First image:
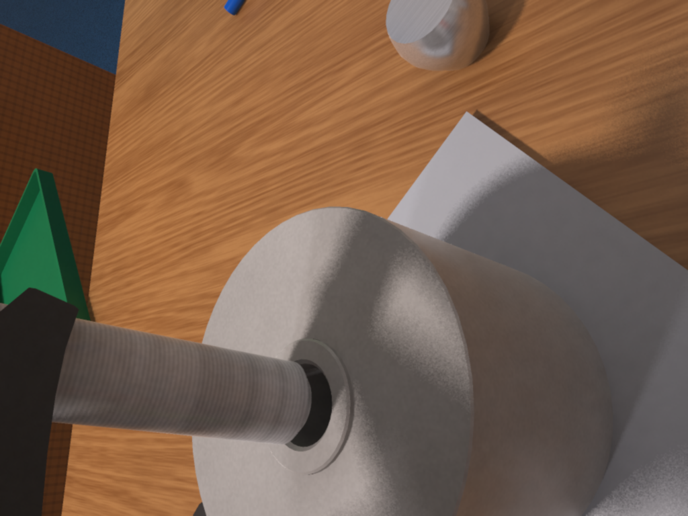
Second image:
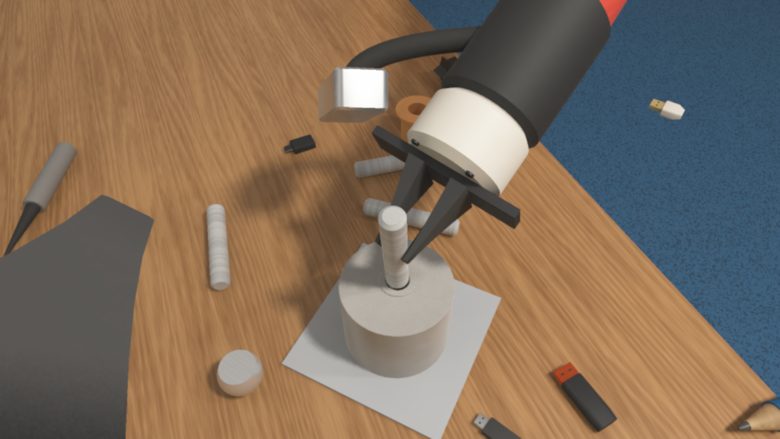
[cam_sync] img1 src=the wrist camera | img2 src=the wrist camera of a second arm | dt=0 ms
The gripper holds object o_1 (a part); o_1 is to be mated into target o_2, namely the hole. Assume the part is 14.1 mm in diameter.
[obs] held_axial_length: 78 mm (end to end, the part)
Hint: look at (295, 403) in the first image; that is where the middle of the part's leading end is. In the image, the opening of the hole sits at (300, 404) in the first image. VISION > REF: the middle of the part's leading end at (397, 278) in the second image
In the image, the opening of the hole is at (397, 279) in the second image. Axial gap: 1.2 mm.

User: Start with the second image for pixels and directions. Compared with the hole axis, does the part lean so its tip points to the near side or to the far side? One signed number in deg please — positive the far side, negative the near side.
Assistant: 11
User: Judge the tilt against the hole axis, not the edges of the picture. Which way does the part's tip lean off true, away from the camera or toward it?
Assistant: Away
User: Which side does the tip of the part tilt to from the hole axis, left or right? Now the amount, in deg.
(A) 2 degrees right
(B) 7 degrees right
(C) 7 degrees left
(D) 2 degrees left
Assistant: A
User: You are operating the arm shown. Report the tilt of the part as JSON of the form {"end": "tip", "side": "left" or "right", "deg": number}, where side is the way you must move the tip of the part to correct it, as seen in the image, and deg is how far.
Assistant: {"end": "tip", "side": "left", "deg": 2}
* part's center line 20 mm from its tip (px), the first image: (187, 387)
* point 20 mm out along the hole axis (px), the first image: (202, 403)
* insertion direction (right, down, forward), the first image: [0.69, 0.20, 0.70]
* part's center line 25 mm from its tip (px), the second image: (396, 261)
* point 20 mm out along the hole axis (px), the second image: (397, 260)
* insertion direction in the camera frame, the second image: [0.00, 0.65, 0.76]
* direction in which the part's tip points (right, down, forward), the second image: [0.04, 0.49, 0.87]
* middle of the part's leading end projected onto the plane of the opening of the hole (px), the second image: (397, 279)
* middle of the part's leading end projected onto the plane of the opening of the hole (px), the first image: (300, 403)
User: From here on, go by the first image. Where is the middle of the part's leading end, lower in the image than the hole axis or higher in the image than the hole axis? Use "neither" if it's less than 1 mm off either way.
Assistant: neither
